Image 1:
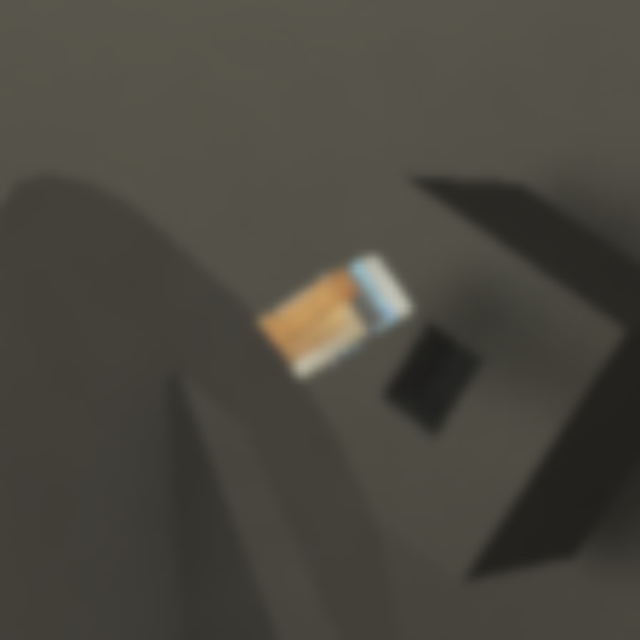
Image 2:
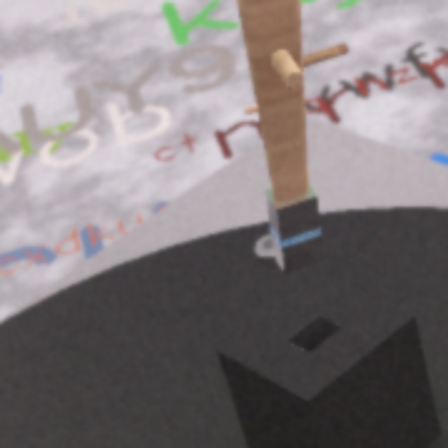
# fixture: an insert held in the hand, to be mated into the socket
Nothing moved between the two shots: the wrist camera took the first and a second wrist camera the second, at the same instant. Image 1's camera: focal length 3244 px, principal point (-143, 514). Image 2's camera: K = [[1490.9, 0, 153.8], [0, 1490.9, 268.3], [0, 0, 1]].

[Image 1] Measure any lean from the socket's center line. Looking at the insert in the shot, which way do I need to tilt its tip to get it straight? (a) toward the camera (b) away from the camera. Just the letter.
a
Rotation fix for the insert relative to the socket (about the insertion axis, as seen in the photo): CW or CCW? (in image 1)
CCW
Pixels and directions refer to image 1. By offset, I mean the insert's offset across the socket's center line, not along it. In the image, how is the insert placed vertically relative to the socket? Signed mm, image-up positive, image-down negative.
+4 mm
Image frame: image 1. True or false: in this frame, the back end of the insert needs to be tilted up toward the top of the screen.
True
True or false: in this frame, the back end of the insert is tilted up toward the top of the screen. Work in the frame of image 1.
False
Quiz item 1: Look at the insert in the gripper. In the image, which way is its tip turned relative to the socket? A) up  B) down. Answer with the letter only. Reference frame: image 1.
A
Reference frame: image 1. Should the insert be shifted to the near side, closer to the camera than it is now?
Yes
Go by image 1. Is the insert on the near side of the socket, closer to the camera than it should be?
No
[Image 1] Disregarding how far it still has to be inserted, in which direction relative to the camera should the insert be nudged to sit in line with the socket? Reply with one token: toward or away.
toward
